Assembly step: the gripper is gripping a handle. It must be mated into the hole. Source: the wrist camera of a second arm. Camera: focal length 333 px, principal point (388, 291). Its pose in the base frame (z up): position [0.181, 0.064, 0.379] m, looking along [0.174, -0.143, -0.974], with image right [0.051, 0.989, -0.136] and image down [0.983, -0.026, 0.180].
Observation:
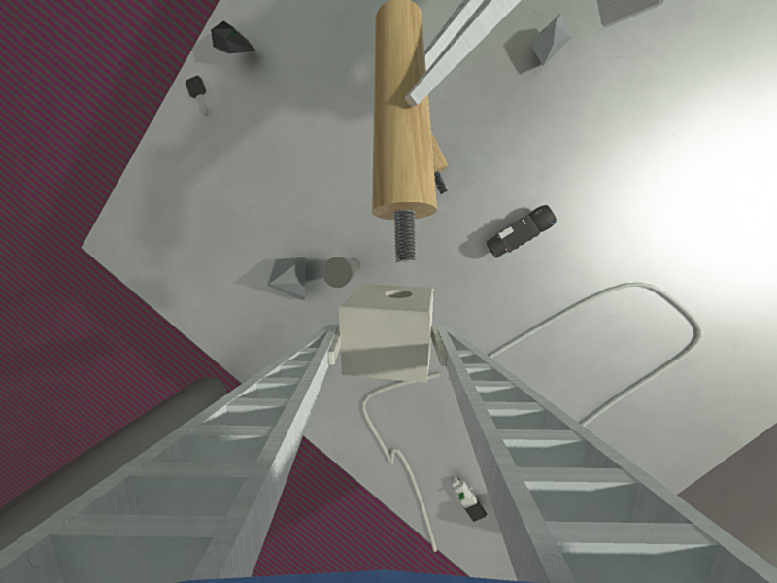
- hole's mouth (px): (398, 293)
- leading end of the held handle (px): (405, 262)
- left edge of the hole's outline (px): (384, 293)
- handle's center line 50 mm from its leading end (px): (402, 154)
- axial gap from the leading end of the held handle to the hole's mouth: 10.1 mm
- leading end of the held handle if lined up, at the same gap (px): (398, 270)
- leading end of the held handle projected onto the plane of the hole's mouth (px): (405, 284)
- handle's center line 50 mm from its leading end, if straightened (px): (408, 142)
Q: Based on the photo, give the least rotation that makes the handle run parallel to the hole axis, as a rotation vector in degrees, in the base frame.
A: [1, 20, -4]
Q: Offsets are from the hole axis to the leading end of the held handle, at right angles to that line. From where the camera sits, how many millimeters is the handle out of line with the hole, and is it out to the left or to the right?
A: 3.0 mm, to the right
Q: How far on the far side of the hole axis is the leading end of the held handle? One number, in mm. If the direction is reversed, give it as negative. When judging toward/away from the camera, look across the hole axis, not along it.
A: 14.2
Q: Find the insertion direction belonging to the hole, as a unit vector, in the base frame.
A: [0.99, -0.07, -0.13]
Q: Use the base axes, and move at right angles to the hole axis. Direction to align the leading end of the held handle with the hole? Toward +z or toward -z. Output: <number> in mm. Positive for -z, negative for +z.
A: -14.3
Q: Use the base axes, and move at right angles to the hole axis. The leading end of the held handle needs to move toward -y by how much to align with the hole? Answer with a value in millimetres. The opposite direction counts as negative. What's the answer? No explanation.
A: 1.7
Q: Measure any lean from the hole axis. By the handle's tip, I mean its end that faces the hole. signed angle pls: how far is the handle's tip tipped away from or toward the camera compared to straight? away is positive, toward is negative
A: -20°
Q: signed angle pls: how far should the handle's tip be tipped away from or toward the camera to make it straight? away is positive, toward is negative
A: +20°
